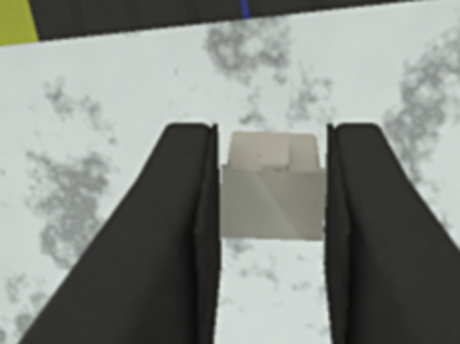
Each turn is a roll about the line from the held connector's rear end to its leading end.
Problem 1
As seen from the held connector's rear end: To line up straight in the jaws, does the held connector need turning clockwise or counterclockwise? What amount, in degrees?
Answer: counterclockwise, 2°

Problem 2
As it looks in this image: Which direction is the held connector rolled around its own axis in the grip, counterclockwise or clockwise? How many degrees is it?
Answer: clockwise, 2°

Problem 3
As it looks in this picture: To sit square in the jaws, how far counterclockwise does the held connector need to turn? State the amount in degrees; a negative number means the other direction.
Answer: +2
